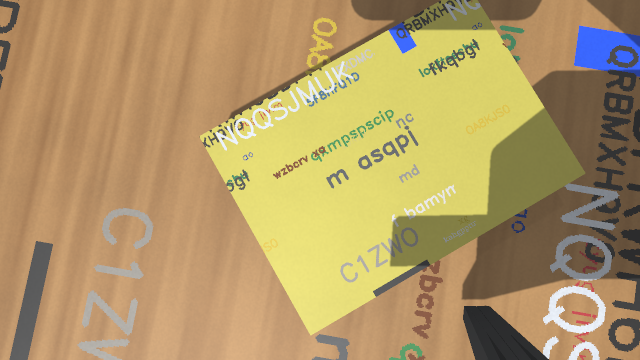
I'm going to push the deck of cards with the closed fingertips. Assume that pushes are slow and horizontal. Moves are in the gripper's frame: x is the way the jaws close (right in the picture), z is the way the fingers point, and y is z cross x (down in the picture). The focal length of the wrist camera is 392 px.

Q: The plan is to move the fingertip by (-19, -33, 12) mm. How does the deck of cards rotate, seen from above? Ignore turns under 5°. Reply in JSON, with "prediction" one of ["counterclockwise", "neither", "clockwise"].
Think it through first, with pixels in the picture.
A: The push goes from (475, 312) to (404, 189).
In the picture, it goes mostly up.
The center of mass is at (386, 158).
The push's line passes through the center of mass.
Pushing up, through the center of mass, slides it with almost no turn.
Answer: {"prediction": "neither"}
